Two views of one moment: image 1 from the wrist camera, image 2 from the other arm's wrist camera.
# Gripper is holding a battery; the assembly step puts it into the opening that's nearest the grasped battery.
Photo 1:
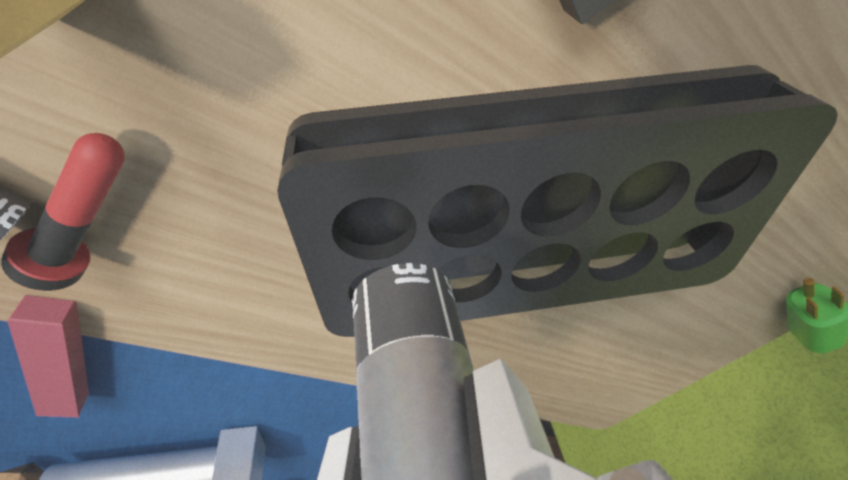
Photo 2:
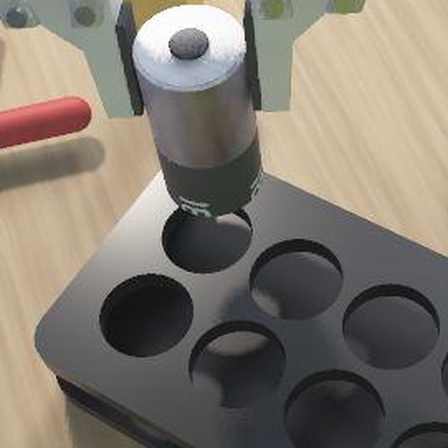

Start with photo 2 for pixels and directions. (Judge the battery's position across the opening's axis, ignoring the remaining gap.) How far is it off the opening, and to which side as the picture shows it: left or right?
5.8 mm to the right
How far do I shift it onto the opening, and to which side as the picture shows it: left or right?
5.8 mm to the left
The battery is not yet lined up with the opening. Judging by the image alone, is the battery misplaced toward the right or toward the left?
Toward the right
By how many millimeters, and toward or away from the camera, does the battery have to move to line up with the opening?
2.5 mm away from the camera.
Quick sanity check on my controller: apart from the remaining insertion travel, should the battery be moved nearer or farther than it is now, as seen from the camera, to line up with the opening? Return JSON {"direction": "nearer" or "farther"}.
{"direction": "farther"}
